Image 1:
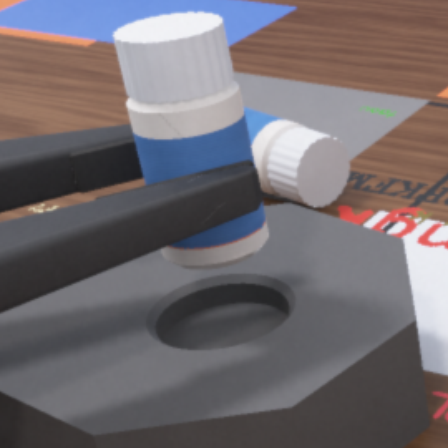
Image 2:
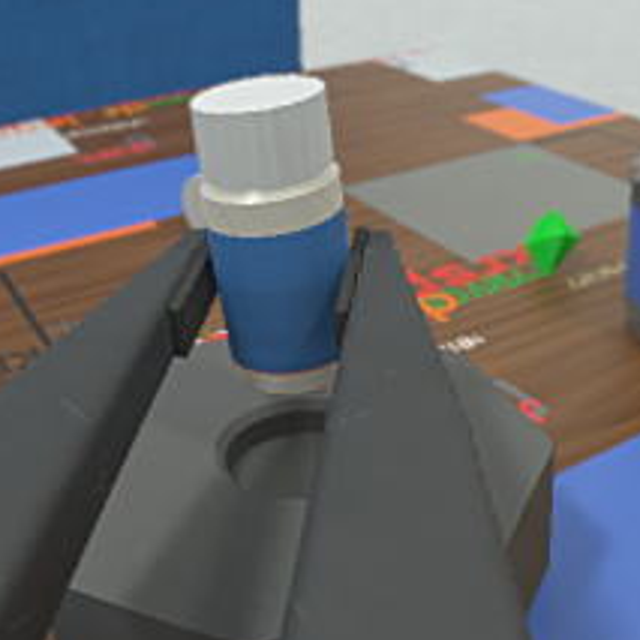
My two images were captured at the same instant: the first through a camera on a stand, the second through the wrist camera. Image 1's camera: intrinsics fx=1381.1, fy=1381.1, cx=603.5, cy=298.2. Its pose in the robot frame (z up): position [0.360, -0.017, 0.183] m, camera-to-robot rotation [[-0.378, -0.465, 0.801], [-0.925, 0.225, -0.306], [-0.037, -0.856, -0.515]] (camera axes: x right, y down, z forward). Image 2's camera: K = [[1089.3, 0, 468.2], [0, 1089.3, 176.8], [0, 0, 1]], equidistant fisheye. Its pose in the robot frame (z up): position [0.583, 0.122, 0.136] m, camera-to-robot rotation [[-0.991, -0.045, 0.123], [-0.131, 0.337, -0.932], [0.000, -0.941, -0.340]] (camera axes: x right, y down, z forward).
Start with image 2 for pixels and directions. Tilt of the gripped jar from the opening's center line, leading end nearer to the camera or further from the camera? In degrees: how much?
Nearer, 1.2 degrees
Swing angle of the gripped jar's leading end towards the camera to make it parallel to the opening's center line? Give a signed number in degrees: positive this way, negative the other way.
-1.2
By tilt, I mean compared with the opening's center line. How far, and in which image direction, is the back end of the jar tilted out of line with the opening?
4.6° to the left
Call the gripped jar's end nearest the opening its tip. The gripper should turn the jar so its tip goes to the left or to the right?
So the tip goes to the left.
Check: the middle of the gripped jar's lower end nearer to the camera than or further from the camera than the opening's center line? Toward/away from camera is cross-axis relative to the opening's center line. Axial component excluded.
Further
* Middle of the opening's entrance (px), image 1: (221, 310)
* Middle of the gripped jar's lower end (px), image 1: (217, 251)
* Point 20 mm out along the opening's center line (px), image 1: (204, 229)
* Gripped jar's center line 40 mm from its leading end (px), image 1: (178, 71)
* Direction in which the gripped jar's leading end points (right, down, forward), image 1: [0.07, 0.89, 0.45]
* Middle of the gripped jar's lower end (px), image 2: (300, 370)
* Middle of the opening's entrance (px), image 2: (304, 445)
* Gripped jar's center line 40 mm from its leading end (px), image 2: (265, 148)
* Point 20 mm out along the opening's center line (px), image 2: (296, 346)
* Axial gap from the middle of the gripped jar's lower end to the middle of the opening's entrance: 14 mm
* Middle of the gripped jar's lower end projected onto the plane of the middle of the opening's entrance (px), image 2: (306, 439)
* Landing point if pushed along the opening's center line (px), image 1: (229, 307)
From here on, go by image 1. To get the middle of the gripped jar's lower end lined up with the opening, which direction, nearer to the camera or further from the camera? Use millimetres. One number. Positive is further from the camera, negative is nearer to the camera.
0
